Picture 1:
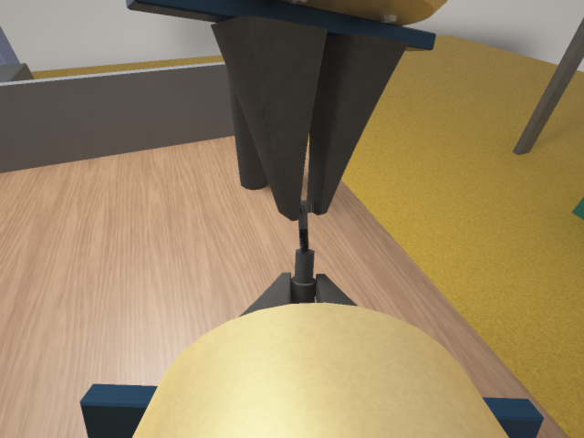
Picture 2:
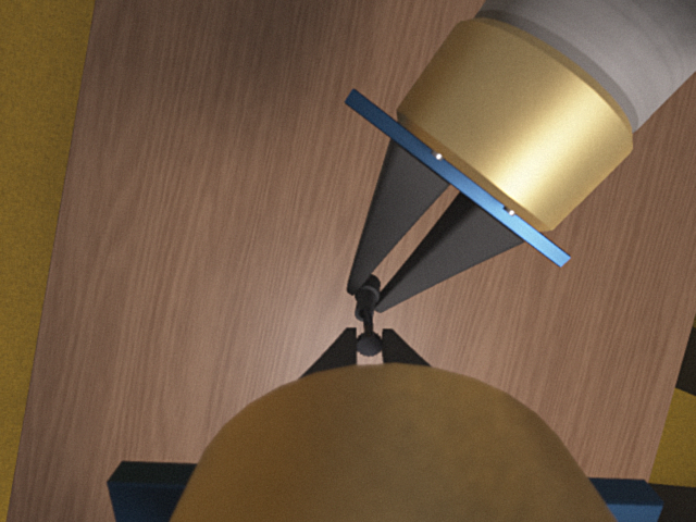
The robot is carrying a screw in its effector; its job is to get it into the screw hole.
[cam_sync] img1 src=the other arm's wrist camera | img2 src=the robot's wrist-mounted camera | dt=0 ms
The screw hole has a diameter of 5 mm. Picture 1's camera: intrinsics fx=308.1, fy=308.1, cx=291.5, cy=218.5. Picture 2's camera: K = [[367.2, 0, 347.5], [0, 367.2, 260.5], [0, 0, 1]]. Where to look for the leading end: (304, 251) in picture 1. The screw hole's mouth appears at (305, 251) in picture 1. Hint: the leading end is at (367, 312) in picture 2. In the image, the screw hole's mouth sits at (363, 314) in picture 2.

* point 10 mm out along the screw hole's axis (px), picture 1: (306, 228)
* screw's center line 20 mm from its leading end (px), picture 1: (302, 204)
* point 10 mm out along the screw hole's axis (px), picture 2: (361, 329)
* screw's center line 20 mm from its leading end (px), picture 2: (369, 345)
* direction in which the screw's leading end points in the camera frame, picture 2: [0.02, -0.49, 0.87]
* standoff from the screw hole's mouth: 0.8 mm
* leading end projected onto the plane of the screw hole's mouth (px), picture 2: (368, 311)
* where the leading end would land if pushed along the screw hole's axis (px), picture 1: (304, 252)

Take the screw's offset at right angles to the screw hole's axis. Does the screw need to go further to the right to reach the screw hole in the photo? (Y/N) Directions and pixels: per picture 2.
N

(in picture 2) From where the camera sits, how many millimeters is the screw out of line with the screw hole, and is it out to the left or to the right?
1.5 mm, to the right

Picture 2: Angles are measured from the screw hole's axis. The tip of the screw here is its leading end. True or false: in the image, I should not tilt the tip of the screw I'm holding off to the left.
True

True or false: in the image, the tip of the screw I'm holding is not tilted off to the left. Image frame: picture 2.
False

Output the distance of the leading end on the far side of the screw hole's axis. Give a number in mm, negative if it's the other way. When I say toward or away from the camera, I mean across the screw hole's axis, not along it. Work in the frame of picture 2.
-1.8
